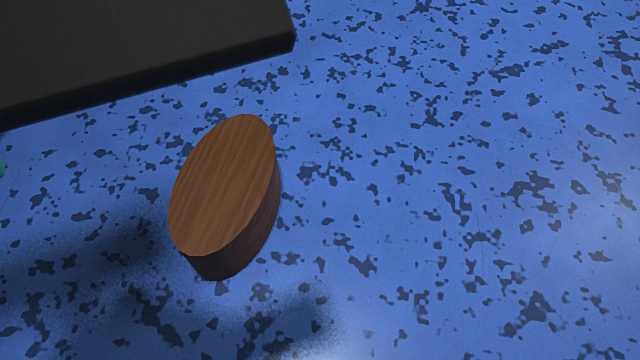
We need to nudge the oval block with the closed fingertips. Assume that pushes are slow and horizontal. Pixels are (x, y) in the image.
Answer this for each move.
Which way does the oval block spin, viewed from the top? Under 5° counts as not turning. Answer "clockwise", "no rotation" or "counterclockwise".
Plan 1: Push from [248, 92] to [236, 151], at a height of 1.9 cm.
no rotation
